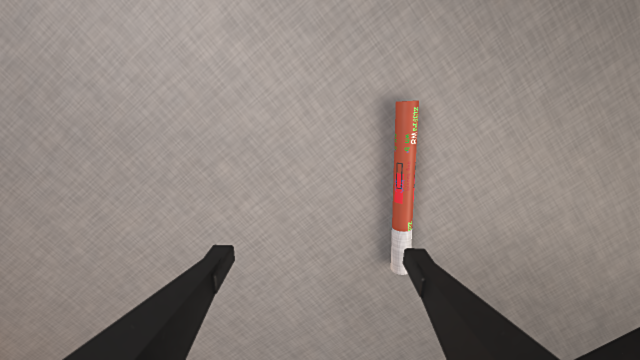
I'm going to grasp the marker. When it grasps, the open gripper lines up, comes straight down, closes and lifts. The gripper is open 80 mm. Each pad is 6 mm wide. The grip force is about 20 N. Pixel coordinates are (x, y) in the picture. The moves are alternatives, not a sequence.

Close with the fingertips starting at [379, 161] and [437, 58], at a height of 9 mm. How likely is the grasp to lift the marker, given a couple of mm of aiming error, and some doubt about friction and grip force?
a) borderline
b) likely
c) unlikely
c

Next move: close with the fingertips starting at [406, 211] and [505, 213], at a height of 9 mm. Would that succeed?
No

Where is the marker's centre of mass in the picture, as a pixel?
[403, 193]

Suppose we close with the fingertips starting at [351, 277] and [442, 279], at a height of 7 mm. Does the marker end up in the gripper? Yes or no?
No

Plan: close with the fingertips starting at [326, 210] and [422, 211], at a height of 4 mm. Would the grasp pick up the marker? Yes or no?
Yes

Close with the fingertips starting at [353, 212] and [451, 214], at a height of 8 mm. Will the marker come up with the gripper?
Yes.

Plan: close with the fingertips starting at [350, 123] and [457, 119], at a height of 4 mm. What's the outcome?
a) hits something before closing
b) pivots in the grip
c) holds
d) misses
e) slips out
c

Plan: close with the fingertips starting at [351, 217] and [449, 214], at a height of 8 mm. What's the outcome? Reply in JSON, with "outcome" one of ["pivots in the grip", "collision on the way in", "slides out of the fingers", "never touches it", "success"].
{"outcome": "success"}

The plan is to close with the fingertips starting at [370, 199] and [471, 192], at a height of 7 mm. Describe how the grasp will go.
It's held firmly, and lifts cleanly.

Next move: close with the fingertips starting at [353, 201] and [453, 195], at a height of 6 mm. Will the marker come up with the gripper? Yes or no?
Yes
